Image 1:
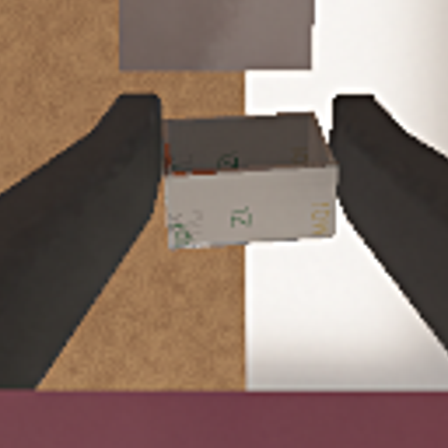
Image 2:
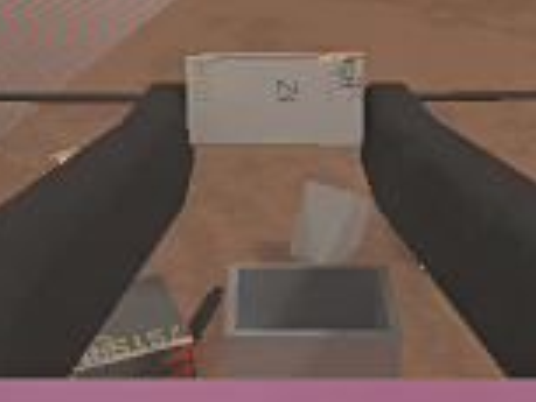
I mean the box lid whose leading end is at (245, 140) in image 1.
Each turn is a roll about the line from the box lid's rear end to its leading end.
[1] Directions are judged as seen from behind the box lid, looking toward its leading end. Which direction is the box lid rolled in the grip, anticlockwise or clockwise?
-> Clockwise
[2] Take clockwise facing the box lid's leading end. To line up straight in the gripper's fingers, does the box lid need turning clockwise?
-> Yes
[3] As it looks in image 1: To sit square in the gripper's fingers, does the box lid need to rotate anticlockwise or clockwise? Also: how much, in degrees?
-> Clockwise, 6 deg
